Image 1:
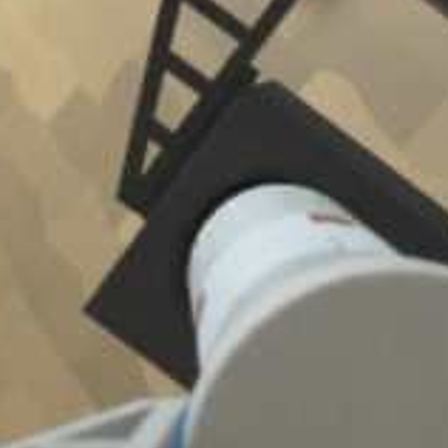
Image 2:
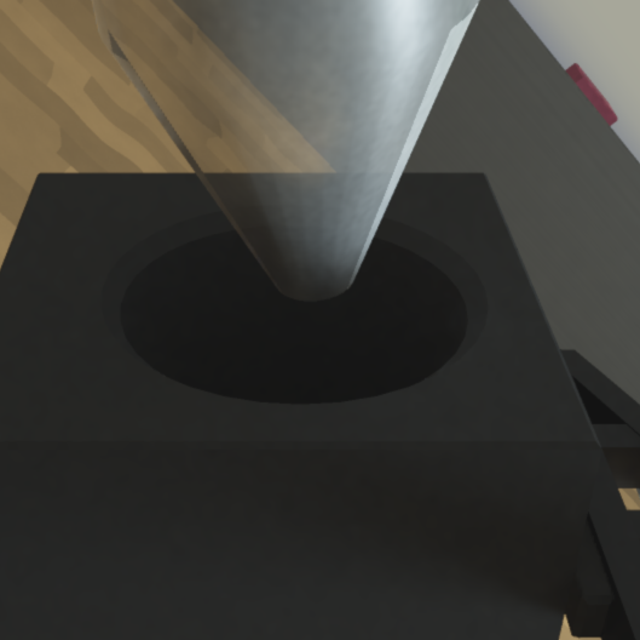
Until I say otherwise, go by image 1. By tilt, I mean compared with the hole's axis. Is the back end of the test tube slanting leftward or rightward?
It slants rightward.

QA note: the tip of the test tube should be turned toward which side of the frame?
Right

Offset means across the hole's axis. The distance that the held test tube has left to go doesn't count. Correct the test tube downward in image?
Yes

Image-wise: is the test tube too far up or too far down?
Too far up

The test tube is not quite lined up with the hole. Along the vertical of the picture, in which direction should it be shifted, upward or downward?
Downward
